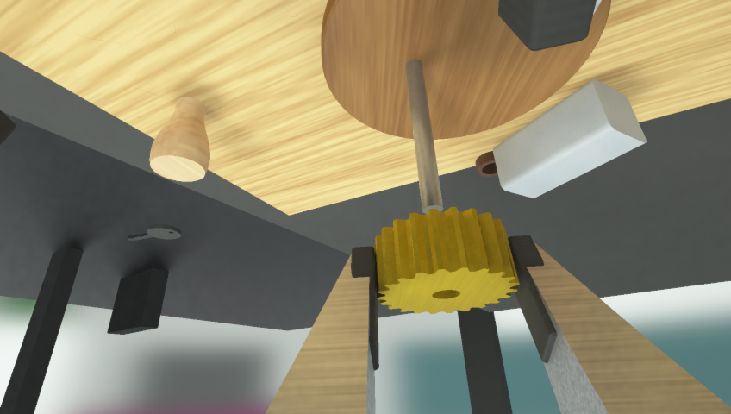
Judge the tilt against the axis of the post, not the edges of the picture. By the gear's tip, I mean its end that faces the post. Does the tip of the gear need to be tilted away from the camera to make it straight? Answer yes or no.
no
